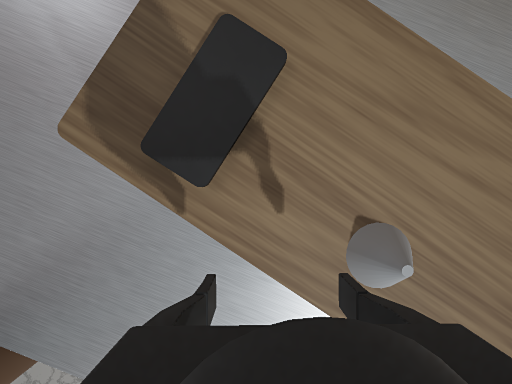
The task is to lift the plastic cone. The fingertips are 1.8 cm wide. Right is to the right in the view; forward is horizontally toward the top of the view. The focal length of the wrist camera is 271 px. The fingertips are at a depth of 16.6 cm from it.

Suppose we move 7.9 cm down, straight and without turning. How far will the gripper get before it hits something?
About 7.3 cm

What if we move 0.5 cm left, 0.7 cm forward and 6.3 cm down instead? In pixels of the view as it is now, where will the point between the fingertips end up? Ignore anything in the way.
[265, 254]

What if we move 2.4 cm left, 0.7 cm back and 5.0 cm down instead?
[241, 275]

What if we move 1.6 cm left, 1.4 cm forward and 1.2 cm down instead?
[251, 262]

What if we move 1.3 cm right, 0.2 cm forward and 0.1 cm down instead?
[297, 287]

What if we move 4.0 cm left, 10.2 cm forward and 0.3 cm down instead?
[212, 124]

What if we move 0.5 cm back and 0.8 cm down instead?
[276, 293]

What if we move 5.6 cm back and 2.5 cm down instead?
[274, 355]

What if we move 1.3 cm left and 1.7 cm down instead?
[256, 281]
